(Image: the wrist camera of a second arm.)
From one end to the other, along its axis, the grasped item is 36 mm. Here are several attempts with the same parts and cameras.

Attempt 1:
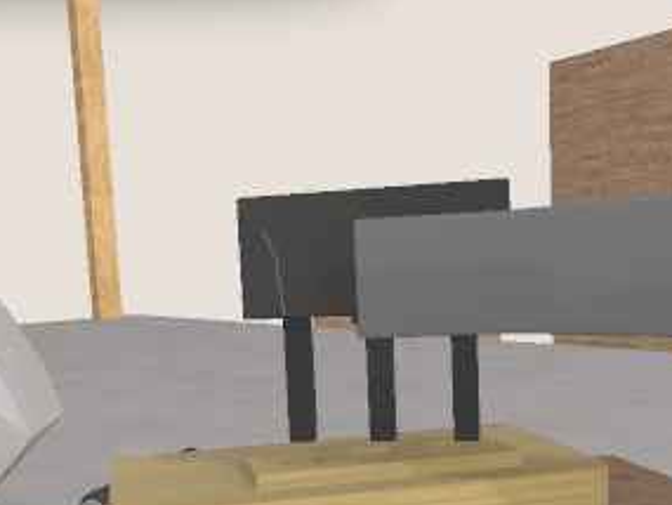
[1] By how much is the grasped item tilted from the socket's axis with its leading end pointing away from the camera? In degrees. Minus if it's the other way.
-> 0

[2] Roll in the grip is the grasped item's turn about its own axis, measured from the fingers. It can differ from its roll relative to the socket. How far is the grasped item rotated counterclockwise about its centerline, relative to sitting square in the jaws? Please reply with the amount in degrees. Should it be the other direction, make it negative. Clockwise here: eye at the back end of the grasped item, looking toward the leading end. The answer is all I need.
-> -10

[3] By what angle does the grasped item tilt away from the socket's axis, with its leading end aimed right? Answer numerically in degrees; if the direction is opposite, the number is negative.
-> 0

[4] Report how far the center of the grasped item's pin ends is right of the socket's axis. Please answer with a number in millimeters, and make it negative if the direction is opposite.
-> 1.1

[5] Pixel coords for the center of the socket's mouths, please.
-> (377, 451)

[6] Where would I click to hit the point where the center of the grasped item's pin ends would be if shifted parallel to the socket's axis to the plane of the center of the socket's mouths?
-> (384, 456)

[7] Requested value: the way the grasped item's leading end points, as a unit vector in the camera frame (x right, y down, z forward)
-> [0.06, 0.99, 0.12]

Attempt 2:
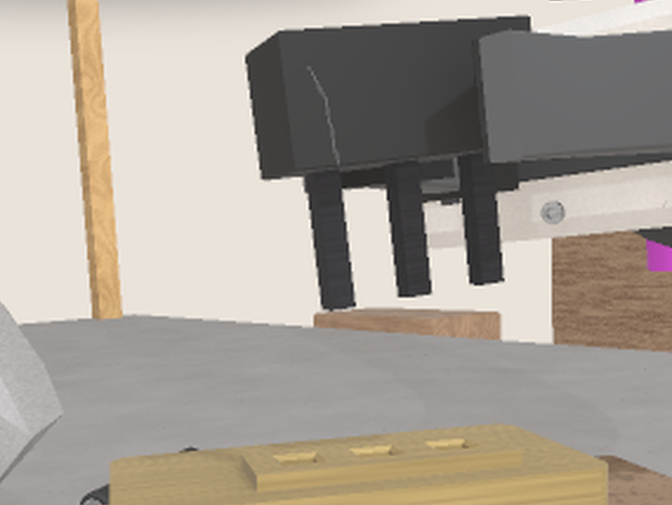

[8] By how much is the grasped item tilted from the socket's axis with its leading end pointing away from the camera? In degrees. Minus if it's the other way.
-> 2

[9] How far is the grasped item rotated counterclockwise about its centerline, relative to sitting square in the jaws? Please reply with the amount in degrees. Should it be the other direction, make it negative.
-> -29

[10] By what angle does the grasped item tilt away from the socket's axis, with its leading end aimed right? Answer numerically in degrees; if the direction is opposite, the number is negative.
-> 4

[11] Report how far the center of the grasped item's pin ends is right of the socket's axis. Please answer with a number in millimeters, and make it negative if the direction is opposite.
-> 6.3

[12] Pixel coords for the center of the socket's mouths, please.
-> (377, 451)

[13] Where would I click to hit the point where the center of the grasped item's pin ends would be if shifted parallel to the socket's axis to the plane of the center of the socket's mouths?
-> (420, 456)

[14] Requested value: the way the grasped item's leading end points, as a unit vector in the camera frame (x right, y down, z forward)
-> [0.13, 0.98, 0.16]

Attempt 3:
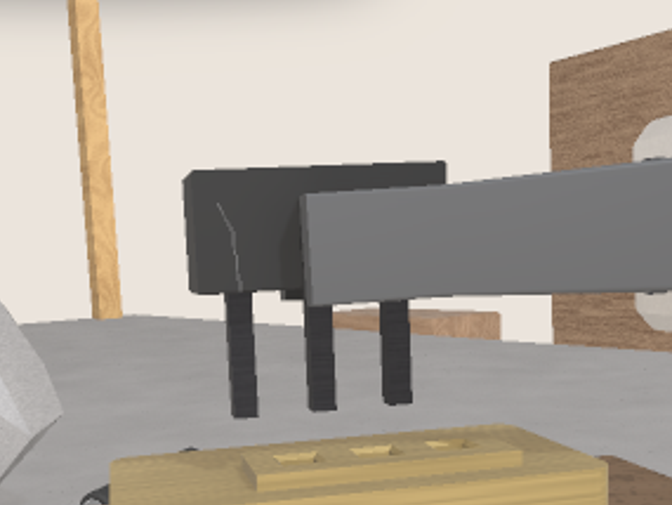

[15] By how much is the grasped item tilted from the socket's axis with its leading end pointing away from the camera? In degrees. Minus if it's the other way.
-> 0

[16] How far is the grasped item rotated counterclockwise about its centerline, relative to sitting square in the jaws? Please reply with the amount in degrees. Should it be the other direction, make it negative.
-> 1

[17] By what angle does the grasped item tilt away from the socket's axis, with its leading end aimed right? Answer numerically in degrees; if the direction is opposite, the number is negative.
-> 0

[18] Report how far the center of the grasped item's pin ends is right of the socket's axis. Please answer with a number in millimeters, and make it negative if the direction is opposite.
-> -8.0

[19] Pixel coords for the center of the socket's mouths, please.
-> (377, 451)

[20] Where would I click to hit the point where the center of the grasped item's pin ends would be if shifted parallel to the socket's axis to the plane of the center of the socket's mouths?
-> (324, 451)

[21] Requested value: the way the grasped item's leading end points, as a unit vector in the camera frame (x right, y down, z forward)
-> [0.05, 0.99, 0.13]

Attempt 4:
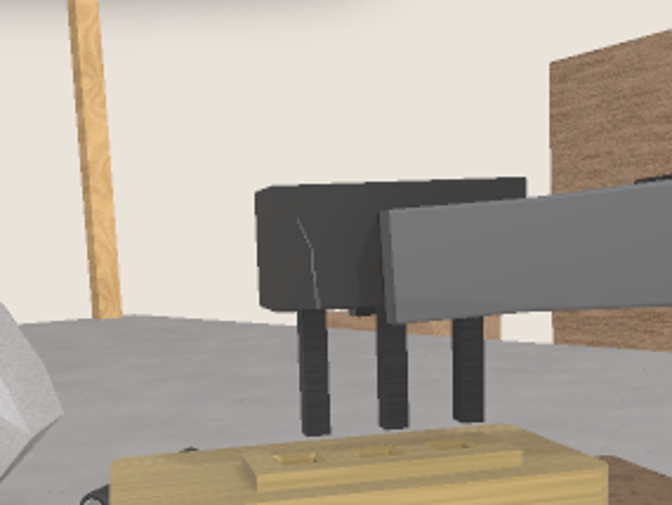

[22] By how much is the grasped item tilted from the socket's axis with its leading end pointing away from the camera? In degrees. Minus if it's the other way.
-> 1

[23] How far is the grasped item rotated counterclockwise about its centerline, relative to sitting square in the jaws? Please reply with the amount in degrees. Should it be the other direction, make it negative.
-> 0

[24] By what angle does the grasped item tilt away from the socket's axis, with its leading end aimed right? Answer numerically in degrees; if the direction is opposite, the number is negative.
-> -1

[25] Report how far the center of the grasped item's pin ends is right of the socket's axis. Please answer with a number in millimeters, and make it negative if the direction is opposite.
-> 2.6

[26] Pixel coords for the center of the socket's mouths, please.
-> (377, 451)

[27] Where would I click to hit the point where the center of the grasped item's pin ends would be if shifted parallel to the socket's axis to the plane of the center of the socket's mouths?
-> (394, 450)

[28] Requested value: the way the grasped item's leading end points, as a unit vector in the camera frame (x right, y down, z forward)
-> [0.05, 0.99, 0.15]

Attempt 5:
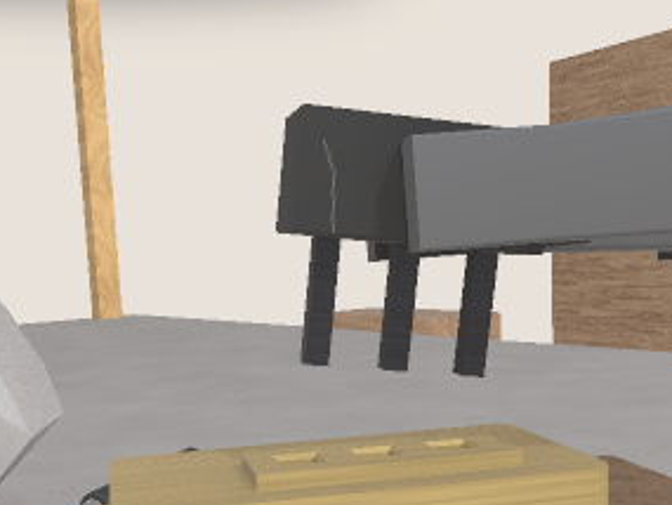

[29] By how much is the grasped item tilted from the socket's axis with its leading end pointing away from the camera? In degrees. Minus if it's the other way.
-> -1

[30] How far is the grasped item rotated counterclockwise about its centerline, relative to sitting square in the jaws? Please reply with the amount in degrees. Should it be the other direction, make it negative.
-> -1

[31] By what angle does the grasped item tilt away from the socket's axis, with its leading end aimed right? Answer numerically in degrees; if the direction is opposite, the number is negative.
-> -8

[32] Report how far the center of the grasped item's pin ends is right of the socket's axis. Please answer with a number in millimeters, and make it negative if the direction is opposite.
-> 2.7

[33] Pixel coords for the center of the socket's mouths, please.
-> (377, 451)

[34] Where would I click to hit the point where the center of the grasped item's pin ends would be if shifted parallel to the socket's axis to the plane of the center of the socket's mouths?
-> (395, 449)

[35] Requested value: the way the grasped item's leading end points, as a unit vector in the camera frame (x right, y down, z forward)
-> [-0.09, 0.99, 0.13]
